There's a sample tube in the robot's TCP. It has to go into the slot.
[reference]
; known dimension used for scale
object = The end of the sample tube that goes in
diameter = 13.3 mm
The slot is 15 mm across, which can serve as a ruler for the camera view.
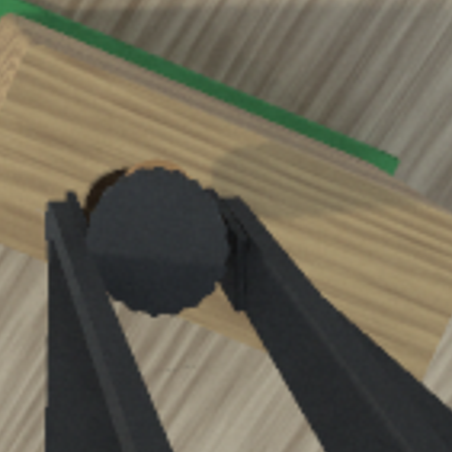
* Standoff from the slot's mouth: 10.1 mm
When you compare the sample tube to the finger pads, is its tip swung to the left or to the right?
Right
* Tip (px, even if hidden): (157, 199)
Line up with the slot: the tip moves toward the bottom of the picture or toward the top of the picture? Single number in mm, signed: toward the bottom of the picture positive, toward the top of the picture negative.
4.9
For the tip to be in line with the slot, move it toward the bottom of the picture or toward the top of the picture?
Down
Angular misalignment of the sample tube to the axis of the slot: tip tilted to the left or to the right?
Right
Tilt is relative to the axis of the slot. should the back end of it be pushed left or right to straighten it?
right
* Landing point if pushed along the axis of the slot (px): (144, 184)
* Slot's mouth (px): (127, 212)
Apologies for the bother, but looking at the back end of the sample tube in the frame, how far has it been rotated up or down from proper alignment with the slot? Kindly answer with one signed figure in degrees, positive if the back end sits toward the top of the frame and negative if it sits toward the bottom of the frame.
+10°
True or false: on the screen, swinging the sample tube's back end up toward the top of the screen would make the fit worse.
True
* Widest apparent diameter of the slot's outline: 87 px
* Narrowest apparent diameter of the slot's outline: 84 px
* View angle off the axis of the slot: 19°
